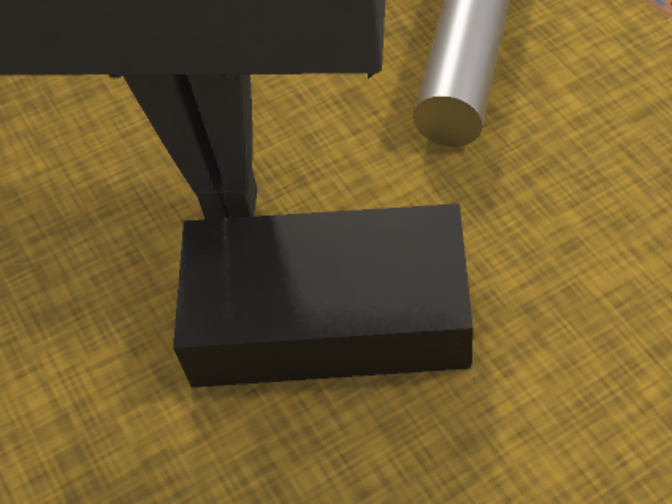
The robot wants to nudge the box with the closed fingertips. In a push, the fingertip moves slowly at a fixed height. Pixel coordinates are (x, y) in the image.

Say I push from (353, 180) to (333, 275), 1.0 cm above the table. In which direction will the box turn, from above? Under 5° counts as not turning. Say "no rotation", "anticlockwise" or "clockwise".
no rotation
